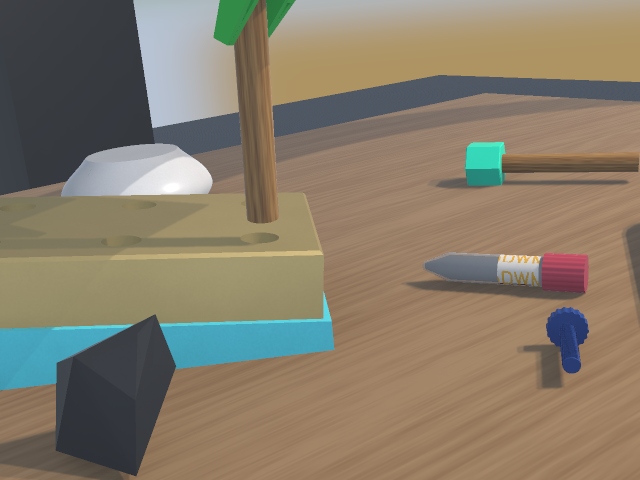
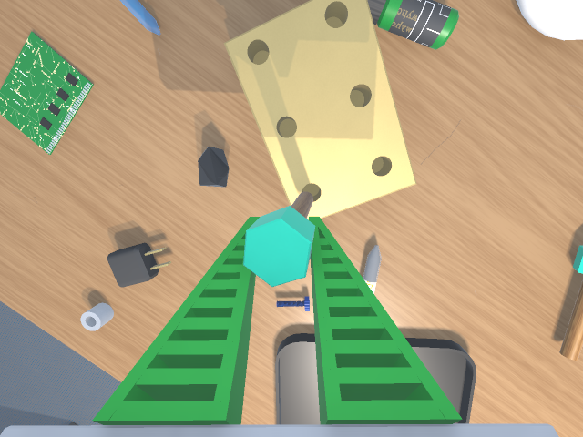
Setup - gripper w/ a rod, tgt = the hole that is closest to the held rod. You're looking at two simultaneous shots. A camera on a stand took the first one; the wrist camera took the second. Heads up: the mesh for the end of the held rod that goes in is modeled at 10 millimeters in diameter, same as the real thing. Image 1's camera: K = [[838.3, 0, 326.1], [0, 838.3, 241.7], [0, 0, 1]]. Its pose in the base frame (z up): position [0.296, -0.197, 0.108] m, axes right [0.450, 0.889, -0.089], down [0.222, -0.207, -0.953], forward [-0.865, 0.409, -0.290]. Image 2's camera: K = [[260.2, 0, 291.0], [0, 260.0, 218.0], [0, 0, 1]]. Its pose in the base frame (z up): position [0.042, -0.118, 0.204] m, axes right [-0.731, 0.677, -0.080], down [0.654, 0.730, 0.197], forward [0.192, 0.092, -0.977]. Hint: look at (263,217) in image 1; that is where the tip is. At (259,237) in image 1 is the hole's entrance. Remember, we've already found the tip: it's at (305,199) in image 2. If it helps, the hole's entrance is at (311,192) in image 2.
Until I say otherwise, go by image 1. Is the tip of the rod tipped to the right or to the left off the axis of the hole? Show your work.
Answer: Tip at (263,217)
50 mm back along its center line: (252,56)
If it were straight, that would be at (260,54)
The difference has a component of 8.0 px to the left
At about 3.42 px/mm, that's 8.0 / 3.42 = 2.3 mm
Its tail end leans asin(2.3 / 50) = 3° that way, so its tip points to the right
Answer: right

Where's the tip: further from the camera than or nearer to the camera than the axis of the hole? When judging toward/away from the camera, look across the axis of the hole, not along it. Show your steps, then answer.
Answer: Tip at (263,217), hole at (259,237)
Gap along the axis ≈ 7.9 mm
Pushed straight in, it lands at (263,241)
Its miss has a component of 4.1 px nearer to the camera
Scale that way ≈ 0.88 px/mm
Offset = 4.1 / 0.88 = 4.7 mm
Answer: nearer

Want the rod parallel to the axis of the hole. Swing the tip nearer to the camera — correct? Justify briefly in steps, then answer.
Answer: If it were straight, the rod would be seen about 75° from end-on
It's seen about 69° from end-on
Its tail end leans 75 - 69 = 6° nearer to the camera, so its tip points further from the camera
Answer: yes

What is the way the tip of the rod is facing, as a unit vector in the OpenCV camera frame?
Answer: [0.03, 0.92, 0.39]

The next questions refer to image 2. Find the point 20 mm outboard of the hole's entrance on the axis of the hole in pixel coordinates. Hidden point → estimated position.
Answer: (312,199)

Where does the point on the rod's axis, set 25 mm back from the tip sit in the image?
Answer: (300,208)

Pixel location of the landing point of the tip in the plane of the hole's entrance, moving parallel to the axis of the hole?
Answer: (305,196)

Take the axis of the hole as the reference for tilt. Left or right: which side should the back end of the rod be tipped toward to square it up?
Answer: Right

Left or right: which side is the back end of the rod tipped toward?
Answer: Left

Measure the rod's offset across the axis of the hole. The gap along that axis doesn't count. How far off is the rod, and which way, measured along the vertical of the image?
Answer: 2.8 mm toward the bottom

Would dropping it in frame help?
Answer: No
